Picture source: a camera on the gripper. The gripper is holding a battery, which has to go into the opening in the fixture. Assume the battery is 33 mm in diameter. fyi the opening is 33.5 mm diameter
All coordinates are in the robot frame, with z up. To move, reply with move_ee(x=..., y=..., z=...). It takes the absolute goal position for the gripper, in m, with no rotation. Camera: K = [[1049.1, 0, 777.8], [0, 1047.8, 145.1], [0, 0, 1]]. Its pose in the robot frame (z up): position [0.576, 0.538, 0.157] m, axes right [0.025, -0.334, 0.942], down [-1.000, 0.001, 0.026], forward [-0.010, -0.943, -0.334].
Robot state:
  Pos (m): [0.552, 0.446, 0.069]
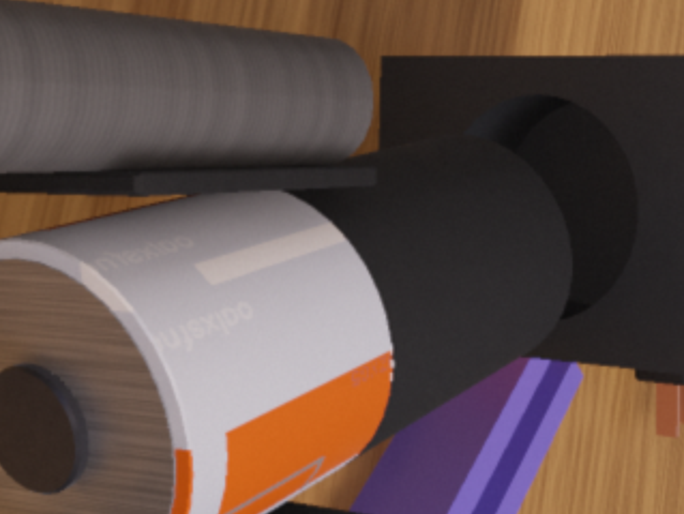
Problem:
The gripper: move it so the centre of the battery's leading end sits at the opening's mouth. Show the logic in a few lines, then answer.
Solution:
Now at [0.552, 0.446, 0.069]
Move by [0.006, -0.009, 0.005]
x: 0.552 + 0.006 = 0.558
y: 0.446 - 0.009 = 0.437
z: 0.069 + 0.005 = 0.074
Answer: move_ee(x=0.558, y=0.437, z=0.074)
